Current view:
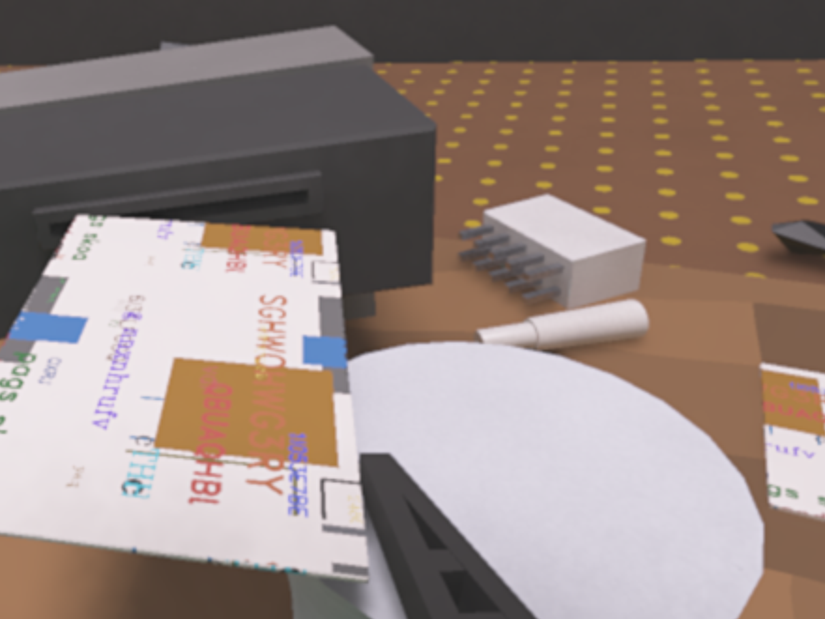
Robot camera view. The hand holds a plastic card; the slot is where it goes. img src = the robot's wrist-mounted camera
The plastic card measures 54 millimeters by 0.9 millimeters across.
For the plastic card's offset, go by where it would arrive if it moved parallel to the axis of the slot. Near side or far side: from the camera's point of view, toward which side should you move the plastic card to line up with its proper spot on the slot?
Near side
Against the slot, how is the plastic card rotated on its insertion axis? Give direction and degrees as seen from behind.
Clockwise 7°
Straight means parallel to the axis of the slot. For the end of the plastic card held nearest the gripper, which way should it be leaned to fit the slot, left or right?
right
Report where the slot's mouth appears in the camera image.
(178, 213)
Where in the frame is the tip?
(202, 225)
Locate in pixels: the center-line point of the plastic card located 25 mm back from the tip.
(188, 284)
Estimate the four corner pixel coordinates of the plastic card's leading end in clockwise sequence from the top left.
(83, 215), (327, 230), (326, 234), (84, 219)
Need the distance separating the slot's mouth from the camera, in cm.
16.9 cm
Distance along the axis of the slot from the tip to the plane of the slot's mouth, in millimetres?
5.2 mm
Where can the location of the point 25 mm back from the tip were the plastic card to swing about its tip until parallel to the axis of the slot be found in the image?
(214, 282)
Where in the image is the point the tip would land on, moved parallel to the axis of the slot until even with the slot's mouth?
(200, 215)
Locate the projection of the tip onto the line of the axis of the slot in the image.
(180, 223)
